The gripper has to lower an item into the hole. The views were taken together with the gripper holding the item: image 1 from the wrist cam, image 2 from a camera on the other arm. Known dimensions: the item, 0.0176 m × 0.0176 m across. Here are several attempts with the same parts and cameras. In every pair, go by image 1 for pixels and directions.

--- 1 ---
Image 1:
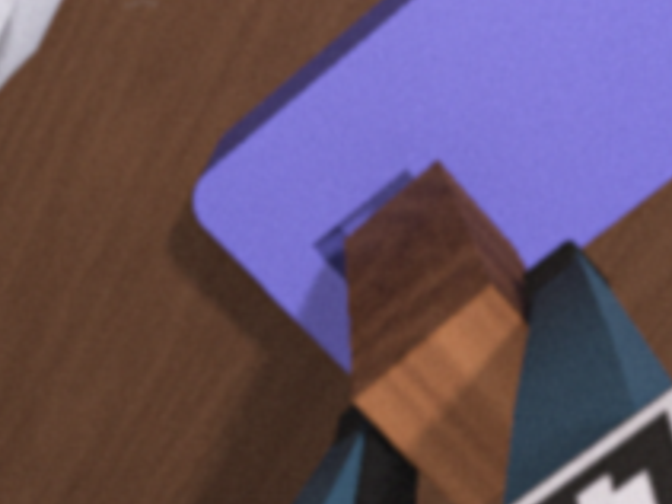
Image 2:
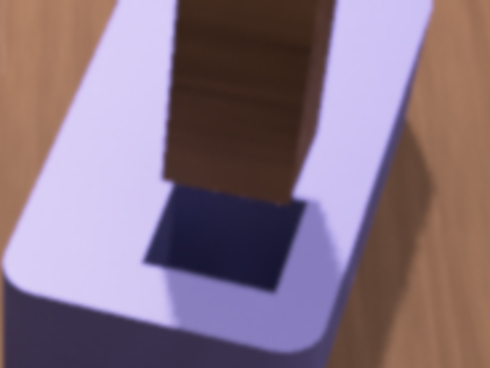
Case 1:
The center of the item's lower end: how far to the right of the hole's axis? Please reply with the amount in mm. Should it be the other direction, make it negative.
4.5
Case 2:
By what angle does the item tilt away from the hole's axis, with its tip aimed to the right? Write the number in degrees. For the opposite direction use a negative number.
-4
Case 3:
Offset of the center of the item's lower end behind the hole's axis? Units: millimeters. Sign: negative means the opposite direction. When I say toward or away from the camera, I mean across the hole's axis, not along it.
-4.4
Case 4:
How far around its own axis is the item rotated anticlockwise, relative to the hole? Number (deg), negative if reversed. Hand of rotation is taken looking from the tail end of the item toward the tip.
0
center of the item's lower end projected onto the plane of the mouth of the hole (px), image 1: (430, 224)
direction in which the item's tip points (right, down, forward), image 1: [-0.13, -0.27, 0.95]
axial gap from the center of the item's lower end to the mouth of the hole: 7.5 mm

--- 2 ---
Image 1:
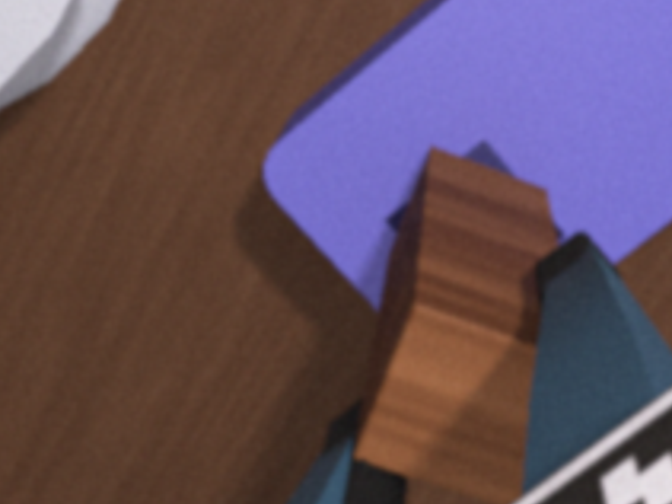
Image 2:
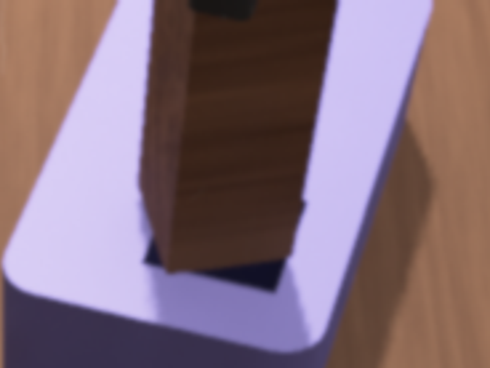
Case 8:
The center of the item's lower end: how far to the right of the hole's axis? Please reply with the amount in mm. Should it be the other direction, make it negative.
-1.2
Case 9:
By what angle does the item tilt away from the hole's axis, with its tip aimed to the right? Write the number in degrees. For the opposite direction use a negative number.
0
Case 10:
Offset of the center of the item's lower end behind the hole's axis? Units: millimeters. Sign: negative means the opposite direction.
-1.4
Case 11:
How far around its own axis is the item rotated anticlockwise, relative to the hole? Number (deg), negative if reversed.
29
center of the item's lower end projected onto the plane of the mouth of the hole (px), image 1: (466, 219)
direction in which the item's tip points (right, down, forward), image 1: [-0.03, -0.33, 0.94]
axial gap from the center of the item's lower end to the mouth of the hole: 1.4 mm

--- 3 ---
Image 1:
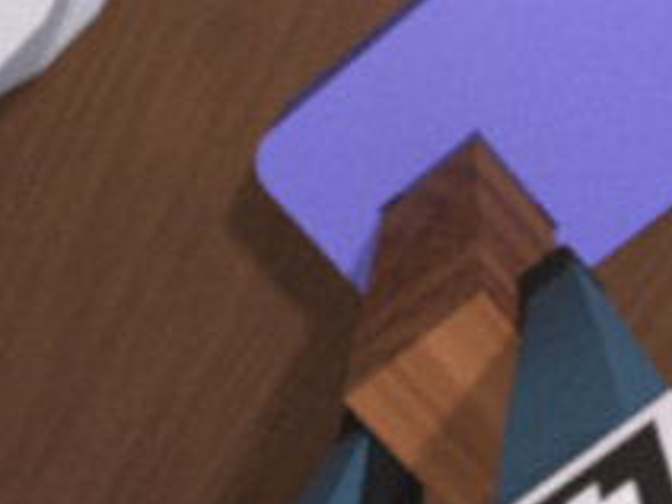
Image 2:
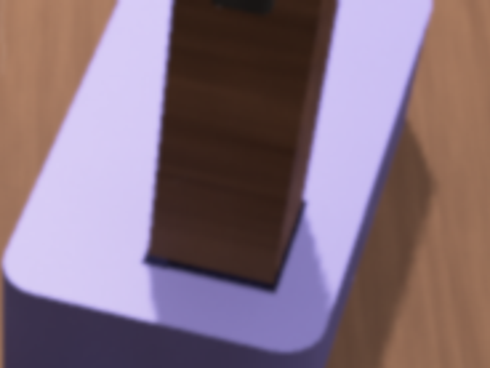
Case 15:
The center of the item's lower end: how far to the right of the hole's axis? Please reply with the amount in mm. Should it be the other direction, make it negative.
0.0
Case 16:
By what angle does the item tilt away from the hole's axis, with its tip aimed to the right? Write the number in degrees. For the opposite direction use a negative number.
0
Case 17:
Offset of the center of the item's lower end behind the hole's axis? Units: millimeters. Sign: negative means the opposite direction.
0.0
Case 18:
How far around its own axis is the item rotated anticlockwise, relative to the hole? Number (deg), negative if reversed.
0
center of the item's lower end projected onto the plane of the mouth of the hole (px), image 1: (468, 218)
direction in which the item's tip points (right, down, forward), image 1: [-0.03, -0.33, 0.94]
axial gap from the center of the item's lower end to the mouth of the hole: 1.0 mm

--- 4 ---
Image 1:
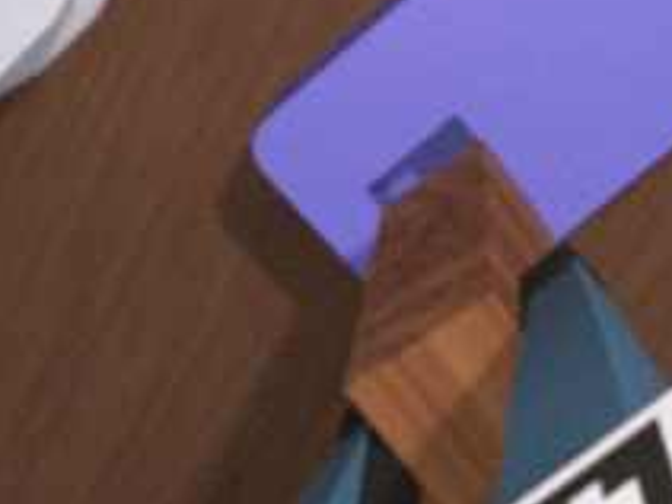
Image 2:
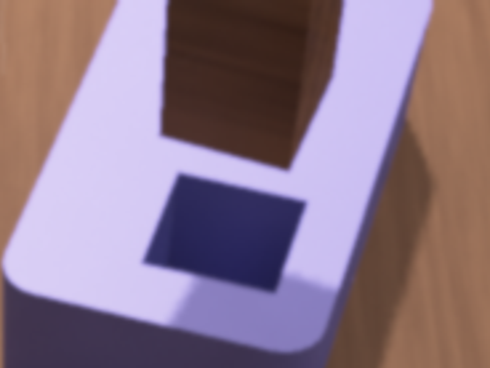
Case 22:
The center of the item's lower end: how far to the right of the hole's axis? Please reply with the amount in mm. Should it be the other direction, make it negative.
1.7
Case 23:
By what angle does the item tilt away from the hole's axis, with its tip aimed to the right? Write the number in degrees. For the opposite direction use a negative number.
4
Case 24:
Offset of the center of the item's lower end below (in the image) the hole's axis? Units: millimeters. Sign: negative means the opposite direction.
-1.2
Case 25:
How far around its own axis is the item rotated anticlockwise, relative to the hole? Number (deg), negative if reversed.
-5
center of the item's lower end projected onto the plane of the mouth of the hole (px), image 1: (459, 188)
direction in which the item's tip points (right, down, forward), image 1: [-0.03, -0.33, 0.94]
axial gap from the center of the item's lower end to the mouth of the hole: 19.3 mm
